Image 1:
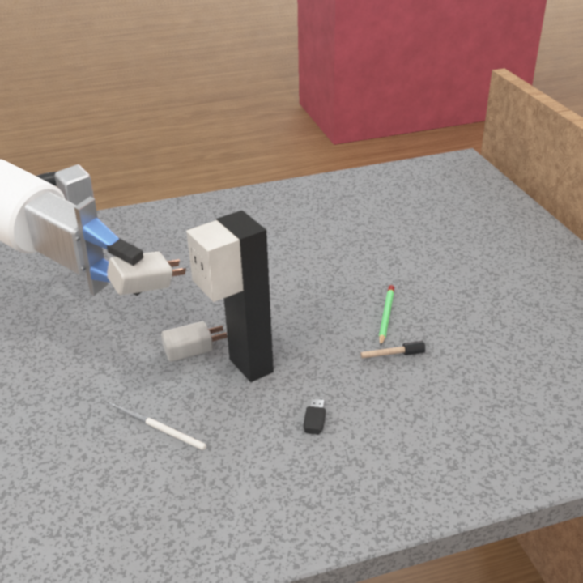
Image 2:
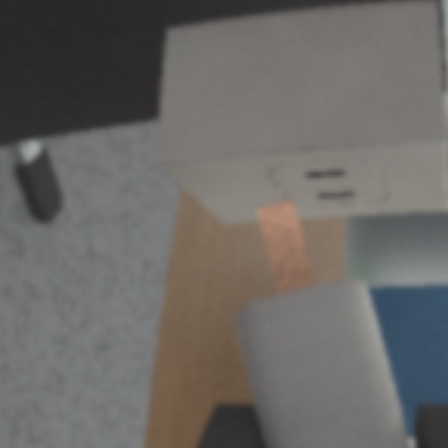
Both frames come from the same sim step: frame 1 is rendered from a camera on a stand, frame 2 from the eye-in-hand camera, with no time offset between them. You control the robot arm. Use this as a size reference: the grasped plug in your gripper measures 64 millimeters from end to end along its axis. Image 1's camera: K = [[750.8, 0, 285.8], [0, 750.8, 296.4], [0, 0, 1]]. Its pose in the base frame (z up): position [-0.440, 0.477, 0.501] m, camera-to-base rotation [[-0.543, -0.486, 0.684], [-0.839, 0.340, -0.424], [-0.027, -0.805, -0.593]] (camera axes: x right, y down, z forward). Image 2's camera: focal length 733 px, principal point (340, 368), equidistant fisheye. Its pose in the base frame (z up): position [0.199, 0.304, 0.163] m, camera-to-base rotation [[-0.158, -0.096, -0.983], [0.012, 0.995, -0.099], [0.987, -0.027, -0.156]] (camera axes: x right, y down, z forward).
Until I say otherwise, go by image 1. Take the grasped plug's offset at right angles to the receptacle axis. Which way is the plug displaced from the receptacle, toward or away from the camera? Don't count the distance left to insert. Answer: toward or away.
away
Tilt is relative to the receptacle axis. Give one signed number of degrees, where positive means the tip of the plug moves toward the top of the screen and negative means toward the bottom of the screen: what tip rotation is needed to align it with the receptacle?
10.6
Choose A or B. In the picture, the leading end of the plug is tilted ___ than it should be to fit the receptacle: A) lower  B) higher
A
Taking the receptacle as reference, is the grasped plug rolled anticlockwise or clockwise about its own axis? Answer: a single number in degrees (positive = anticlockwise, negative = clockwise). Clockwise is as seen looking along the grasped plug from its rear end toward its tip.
-9.1
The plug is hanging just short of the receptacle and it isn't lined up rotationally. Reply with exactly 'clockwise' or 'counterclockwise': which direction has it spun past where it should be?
clockwise
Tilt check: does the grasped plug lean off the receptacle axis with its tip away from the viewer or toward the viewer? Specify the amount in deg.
away, 9.2°
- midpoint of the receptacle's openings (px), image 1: (198, 263)
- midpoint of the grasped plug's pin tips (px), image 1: (182, 267)
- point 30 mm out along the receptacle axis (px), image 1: (167, 274)
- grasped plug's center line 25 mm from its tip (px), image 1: (156, 270)
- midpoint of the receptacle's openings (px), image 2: (330, 185)
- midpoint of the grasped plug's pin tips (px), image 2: (277, 216)
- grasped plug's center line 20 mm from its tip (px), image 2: (304, 320)
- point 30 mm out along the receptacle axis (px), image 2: (332, 332)
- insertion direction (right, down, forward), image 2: [-0.01, -1.00, 0.10]
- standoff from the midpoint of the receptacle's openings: 10 mm
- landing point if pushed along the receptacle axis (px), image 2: (278, 164)
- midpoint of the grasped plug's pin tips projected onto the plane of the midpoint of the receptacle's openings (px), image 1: (192, 263)
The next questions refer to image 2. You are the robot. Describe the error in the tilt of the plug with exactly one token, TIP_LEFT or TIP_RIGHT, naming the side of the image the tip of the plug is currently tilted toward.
TIP_LEFT
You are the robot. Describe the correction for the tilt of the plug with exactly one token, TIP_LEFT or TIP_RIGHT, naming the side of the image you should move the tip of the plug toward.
TIP_RIGHT
